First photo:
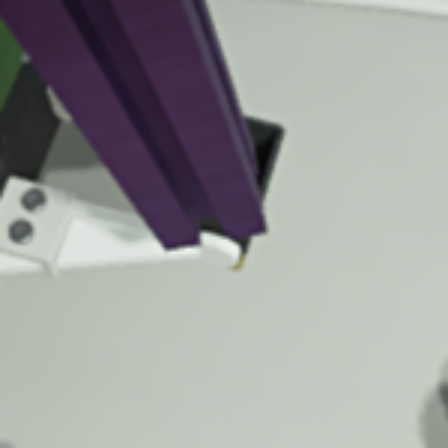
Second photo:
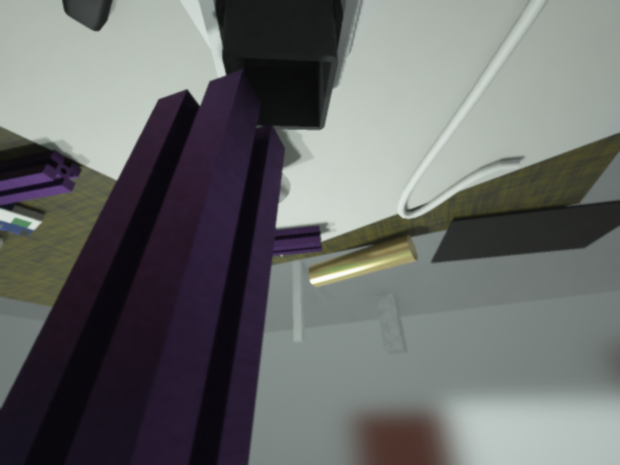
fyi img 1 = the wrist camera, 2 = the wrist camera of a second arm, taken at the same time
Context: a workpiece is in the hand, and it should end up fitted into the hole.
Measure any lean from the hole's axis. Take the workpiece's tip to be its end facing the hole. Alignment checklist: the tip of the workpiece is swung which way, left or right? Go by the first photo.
right

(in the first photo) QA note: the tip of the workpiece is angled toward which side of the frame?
Right

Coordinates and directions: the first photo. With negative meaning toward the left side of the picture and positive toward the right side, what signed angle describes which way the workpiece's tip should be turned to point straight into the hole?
-14.4°

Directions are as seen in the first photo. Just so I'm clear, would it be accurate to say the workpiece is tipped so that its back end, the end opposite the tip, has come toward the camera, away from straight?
Yes

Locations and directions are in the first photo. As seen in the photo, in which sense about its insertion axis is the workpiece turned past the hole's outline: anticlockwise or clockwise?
anticlockwise

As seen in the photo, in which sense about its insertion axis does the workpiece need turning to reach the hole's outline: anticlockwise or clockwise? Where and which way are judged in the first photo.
clockwise

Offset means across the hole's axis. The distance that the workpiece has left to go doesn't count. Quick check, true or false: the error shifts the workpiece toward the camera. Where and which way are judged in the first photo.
True

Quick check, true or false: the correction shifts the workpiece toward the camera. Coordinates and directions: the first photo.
False

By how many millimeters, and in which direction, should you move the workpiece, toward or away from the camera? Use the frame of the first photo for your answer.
12.3 mm away from the camera
